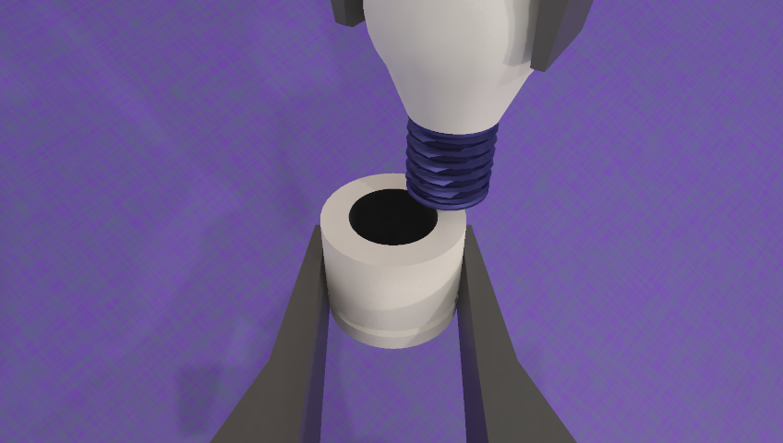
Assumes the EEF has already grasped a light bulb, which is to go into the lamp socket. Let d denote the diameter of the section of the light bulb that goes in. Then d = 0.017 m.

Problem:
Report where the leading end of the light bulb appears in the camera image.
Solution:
[446, 187]
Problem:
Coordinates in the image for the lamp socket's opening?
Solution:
[393, 215]
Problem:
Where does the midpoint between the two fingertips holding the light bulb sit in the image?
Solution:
[456, 31]
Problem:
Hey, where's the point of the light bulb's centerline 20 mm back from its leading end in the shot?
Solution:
[455, 95]
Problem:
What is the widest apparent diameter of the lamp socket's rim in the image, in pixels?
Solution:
89
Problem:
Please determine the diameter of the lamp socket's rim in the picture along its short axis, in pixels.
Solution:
56
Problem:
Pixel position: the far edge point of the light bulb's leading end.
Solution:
[446, 166]
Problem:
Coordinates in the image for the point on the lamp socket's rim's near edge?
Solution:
[390, 245]
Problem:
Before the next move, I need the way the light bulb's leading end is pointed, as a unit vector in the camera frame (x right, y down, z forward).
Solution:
[-0.01, 0.78, 0.63]
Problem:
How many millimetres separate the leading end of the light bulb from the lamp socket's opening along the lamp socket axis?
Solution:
3.7 mm
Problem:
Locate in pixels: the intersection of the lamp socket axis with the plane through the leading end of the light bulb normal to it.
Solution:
[393, 200]
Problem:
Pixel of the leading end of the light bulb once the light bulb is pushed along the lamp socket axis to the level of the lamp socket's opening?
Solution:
[445, 202]
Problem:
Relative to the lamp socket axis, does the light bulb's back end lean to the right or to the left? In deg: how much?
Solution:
1° right
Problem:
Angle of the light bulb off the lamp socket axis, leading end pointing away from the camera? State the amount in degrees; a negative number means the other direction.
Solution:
-1
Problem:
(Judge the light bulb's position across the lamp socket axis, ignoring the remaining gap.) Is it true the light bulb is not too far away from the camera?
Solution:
No
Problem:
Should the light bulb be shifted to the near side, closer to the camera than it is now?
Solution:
Yes
